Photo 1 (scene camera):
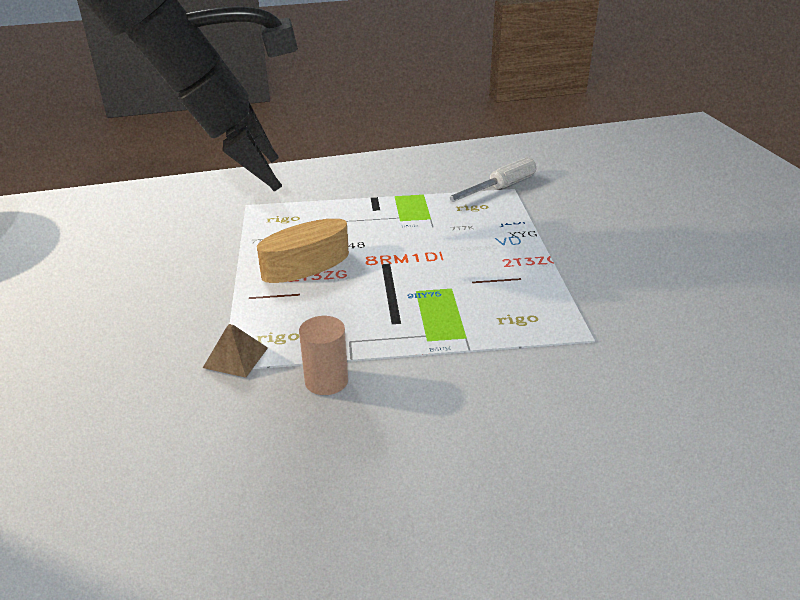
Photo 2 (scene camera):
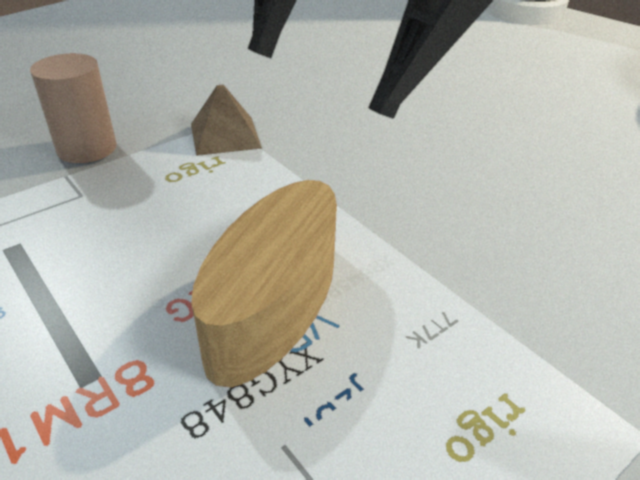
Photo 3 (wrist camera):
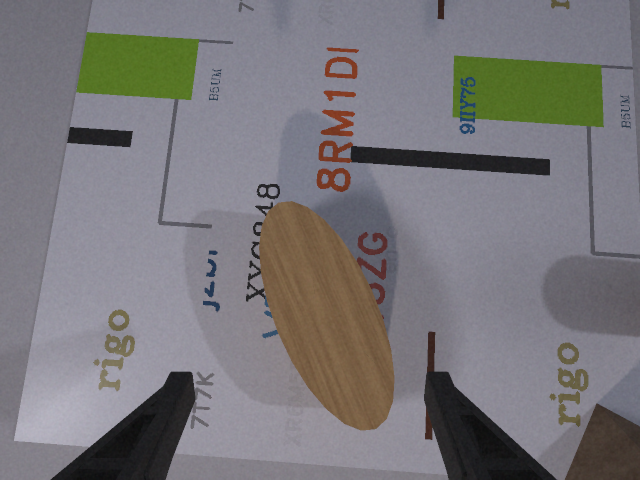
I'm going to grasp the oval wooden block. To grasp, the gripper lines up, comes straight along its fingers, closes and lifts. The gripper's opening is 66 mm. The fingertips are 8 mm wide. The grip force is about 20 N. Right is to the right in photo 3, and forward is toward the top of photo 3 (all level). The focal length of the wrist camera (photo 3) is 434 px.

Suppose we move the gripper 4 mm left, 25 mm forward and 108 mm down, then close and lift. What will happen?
A finger hits the oval wooden block on the way in.

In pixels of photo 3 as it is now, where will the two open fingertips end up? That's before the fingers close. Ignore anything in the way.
(247, 305) and (369, 305)

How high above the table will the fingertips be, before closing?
10 mm

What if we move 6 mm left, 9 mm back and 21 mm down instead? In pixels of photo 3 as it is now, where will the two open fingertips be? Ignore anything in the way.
(194, 402) and (393, 403)

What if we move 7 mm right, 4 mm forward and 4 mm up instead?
(217, 372) and (452, 372)

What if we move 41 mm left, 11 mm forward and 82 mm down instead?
(160, 333) and (298, 333)

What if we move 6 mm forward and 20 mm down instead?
(212, 357) and (410, 357)
